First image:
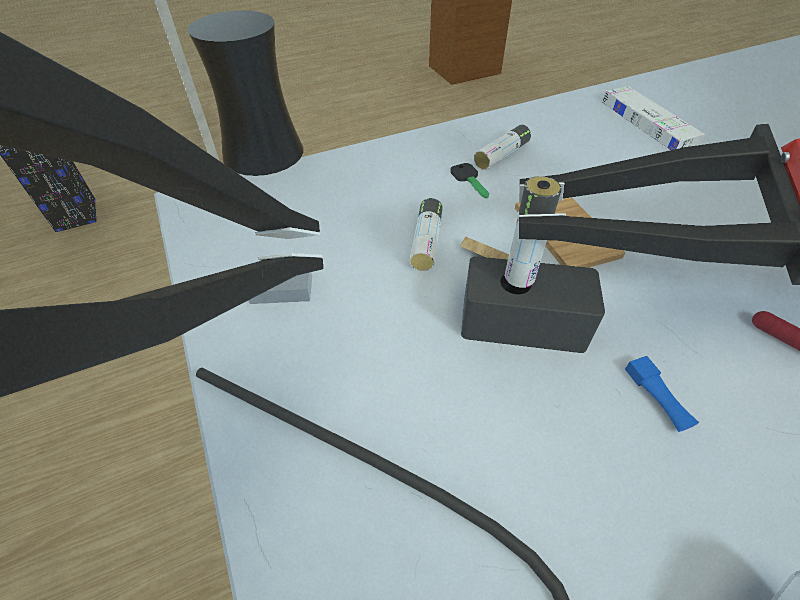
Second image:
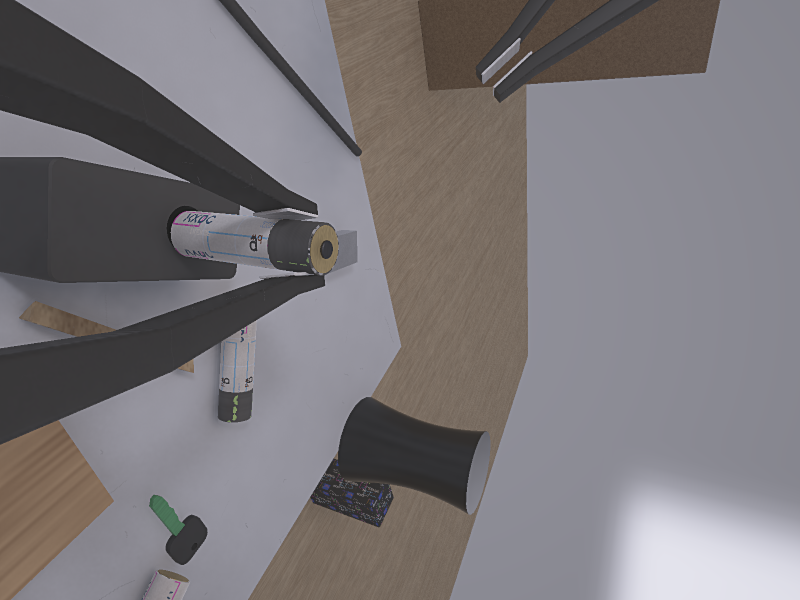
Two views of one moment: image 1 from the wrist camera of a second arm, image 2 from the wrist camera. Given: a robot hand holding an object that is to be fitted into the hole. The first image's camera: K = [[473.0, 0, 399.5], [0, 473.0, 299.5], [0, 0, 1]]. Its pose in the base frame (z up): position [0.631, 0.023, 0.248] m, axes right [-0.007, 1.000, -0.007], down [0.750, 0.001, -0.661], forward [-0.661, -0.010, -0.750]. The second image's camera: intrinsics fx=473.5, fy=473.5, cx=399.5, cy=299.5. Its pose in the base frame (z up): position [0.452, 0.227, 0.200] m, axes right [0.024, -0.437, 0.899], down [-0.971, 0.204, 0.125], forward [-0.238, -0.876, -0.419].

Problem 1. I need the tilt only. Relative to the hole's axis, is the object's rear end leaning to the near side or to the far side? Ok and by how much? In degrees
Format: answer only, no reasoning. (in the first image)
1 degree to the far side
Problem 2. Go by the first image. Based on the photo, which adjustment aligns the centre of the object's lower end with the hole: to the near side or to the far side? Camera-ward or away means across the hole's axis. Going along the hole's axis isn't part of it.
Near side
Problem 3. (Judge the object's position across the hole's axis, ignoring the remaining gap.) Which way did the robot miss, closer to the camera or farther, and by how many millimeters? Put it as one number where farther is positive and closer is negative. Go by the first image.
+1.9 mm
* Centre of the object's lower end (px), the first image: (519, 277)
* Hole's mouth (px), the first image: (515, 282)
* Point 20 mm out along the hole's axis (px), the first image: (522, 259)
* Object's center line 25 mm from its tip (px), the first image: (527, 245)
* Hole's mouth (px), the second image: (187, 229)
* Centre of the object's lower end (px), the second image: (189, 233)
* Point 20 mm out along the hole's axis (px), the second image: (223, 232)
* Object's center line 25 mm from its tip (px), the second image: (236, 239)
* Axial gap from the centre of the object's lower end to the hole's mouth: 3.6 mm
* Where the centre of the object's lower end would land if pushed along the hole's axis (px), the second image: (183, 233)
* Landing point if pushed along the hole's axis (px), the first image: (518, 281)
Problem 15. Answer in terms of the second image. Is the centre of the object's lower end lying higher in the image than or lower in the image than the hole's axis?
Lower
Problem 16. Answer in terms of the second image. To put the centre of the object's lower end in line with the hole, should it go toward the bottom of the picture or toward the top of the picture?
Up
